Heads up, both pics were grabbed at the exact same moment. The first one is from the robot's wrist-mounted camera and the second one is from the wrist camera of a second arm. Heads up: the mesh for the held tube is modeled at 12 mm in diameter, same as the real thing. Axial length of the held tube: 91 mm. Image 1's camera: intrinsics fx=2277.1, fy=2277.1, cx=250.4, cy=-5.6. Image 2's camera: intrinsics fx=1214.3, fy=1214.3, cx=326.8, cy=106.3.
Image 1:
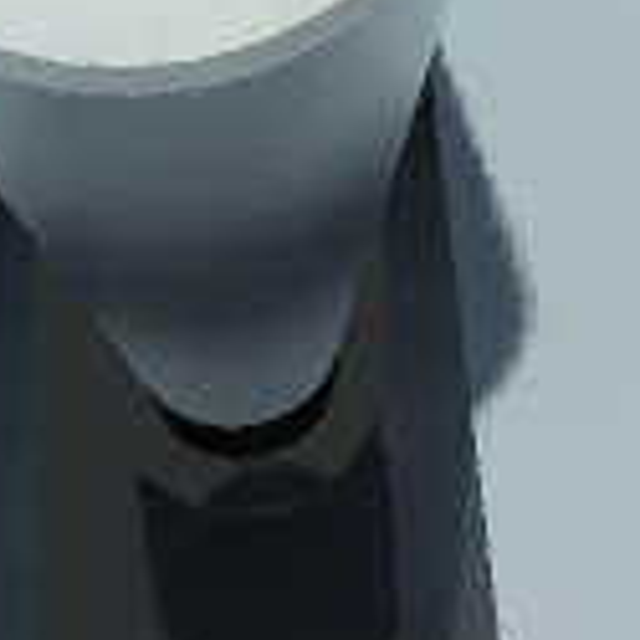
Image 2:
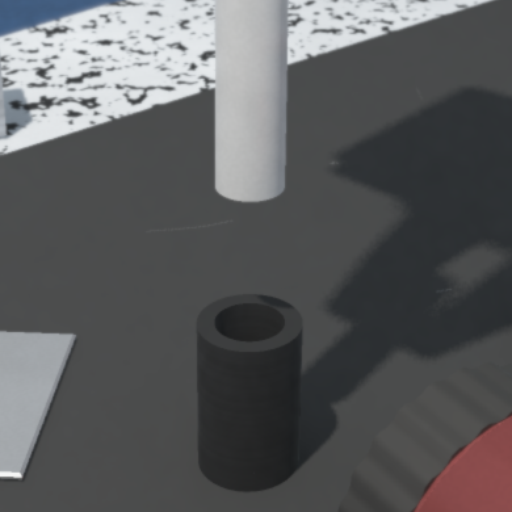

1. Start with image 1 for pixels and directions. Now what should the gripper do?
It's lined up and straight, so guide it straight in.
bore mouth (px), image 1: (240, 360)
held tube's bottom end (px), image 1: (232, 313)
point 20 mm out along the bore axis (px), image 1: (234, 331)
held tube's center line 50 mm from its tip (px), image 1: (205, 158)
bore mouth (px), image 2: (249, 321)
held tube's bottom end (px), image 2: (250, 186)
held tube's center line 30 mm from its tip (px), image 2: (251, 21)
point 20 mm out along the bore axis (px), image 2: (250, 224)
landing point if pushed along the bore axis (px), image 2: (249, 322)
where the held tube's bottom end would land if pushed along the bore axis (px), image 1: (240, 357)
